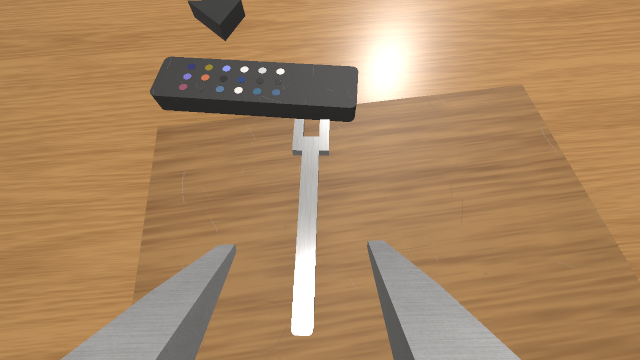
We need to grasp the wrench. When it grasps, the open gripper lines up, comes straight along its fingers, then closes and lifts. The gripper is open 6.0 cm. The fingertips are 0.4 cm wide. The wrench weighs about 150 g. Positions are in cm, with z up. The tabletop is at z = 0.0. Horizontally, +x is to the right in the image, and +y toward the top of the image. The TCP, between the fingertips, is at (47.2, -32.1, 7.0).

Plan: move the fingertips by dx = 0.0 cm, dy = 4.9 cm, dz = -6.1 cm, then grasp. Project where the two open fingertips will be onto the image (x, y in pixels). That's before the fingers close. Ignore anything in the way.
(268, 198) and (350, 196)

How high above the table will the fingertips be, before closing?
0.8 cm

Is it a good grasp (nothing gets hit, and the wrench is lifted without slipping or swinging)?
No
